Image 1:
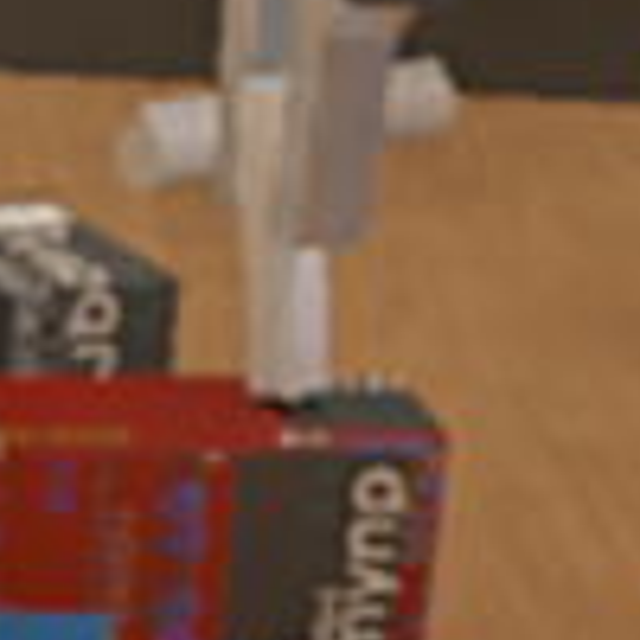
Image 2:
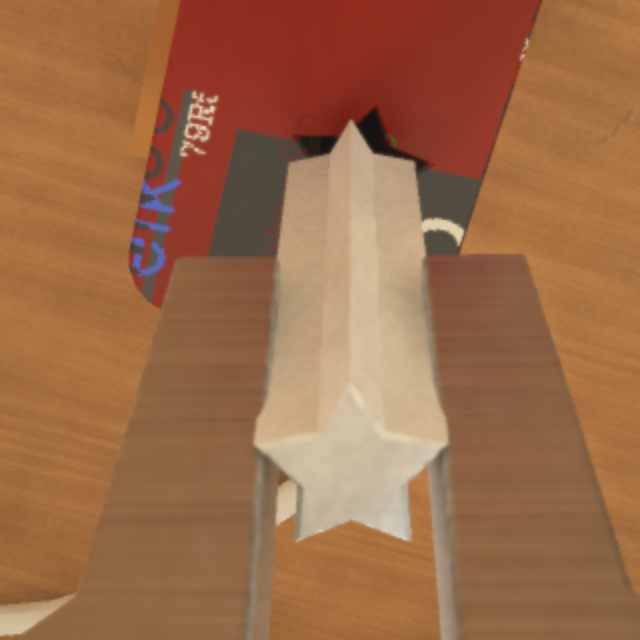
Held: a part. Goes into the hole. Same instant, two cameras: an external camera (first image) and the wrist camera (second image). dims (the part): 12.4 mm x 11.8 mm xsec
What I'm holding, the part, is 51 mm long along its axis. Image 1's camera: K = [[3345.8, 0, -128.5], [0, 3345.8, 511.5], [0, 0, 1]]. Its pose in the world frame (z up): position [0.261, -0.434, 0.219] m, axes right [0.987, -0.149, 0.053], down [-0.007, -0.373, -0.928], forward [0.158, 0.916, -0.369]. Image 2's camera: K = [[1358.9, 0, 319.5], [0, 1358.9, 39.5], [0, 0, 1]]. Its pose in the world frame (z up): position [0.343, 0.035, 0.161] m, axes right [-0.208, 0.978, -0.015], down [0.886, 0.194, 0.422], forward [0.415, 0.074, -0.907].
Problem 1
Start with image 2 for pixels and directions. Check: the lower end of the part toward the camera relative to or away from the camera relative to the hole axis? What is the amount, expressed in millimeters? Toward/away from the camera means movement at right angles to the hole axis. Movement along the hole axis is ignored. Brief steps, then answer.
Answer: Image 2: tip at (351, 179), hole at (358, 169)
Image 1: tip at (287, 386), hole at (286, 402)
Let g be the gap along the axis, d the offset away from image 2's camera, and s the offset to the right in image 2
s ≈ -0.7 mm
In image 2 it looks 1.0 mm out along the axis: 0.51 g + 0.86 d = 1.0
In image 1 it looks 2.4 mm out along the axis: 0.94 g + 0.17 d + 0.28 s = 2.4
Solving: g = 2.9 mm, d = -0.5 mm
=> toward, 0.5 mm

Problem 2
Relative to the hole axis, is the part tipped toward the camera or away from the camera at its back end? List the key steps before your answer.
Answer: If it were straight, the part would be seen about 31° from end-on
It's seen about 22° from end-on
Its back end leans 31 - 22 = 9° toward the camera, so its tip points away from the camera
=> toward

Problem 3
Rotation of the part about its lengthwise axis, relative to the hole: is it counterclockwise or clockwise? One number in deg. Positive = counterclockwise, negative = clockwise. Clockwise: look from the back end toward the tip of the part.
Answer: 14
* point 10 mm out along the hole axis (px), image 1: (293, 342)
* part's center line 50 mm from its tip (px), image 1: (274, 87)
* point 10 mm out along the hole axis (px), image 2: (359, 223)
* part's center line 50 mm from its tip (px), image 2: (351, 469)
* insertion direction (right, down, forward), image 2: [0.01, -0.42, 0.91]
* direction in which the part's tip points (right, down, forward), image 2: [0.02, -0.27, 0.96]
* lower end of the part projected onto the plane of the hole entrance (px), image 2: (351, 165)
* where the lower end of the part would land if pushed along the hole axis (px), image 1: (285, 403)

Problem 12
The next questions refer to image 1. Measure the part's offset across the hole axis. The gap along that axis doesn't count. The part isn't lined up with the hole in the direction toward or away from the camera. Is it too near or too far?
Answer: Too near

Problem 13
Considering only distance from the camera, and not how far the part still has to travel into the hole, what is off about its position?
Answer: It is too close to the camera

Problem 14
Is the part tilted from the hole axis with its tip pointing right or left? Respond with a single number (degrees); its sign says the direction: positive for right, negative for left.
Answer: 8

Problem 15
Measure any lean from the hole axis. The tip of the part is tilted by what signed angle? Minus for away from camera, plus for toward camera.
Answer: -5°

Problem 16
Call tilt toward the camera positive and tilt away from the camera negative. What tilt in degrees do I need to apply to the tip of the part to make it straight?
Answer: +5°
